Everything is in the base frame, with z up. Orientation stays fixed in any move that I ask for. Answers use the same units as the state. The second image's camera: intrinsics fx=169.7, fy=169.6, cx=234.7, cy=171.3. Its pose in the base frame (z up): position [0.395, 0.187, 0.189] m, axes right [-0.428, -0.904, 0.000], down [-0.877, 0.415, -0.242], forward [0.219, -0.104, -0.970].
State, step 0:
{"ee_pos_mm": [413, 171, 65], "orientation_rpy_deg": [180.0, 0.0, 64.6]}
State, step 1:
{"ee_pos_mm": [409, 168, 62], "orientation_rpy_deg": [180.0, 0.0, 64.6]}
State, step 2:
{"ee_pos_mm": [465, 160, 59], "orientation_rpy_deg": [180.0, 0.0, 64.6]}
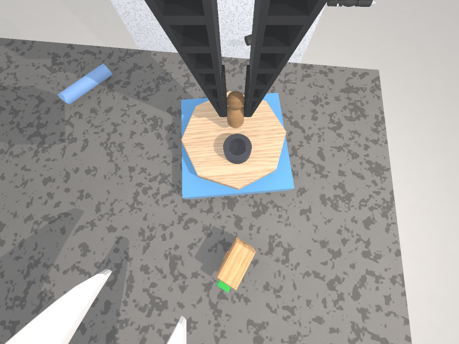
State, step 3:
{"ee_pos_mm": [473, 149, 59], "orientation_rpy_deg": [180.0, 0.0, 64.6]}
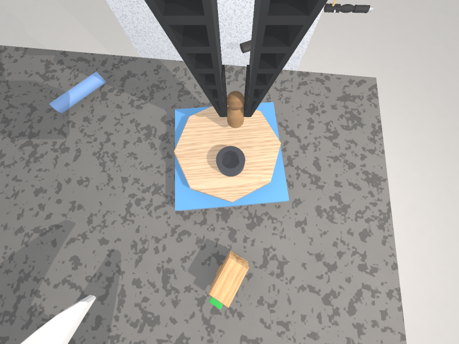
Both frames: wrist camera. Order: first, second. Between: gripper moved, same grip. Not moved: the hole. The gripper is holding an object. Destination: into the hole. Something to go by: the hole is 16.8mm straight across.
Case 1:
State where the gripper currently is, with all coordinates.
[473, 149, 59]
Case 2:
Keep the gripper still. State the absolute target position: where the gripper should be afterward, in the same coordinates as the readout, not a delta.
[473, 149, 59]
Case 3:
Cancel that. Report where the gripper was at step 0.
[413, 171, 65]
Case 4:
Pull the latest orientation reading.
[180.0, 0.0, 64.6]
